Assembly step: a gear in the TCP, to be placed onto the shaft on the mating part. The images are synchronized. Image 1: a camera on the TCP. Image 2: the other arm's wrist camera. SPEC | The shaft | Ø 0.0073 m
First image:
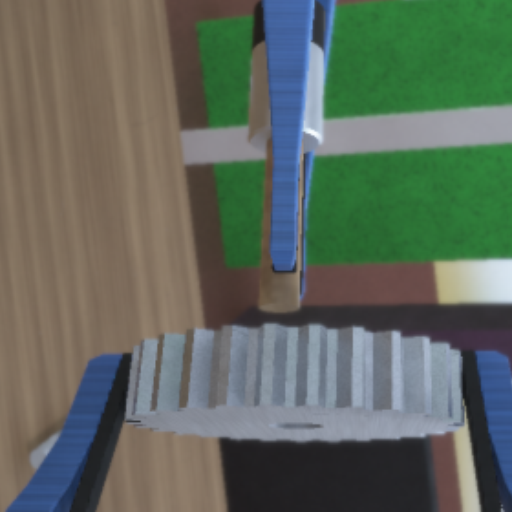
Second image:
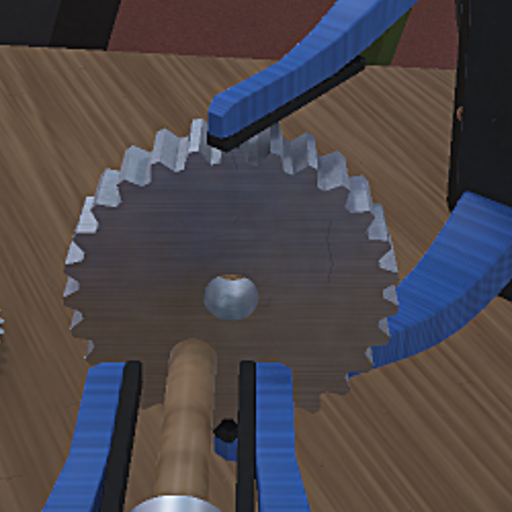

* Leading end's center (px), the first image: (298, 357)
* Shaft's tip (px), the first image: (279, 308)
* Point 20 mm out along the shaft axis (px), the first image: (274, 429)
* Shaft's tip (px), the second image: (193, 358)
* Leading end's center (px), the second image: (231, 297)
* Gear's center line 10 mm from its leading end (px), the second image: (232, 260)
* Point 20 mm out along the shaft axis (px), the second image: (200, 277)
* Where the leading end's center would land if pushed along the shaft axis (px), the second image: (229, 336)
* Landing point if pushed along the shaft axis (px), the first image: (300, 300)
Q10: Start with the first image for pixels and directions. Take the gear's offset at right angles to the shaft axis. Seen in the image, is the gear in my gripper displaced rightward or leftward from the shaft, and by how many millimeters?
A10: Rightward, 3.6 mm
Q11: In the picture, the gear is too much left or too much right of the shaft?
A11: Too much right
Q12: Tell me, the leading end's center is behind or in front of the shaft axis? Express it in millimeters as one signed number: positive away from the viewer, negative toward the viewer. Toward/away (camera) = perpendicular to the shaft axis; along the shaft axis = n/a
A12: -6.0
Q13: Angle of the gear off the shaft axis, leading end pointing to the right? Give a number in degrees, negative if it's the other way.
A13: 1
